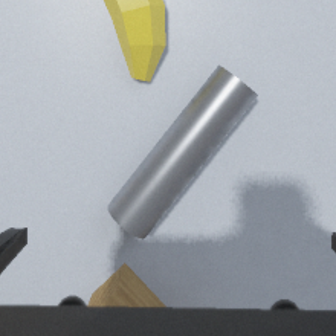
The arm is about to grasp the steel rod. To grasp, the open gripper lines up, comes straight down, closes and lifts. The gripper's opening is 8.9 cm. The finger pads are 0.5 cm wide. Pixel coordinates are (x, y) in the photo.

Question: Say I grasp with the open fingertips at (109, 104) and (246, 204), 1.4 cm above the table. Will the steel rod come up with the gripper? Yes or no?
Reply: Yes
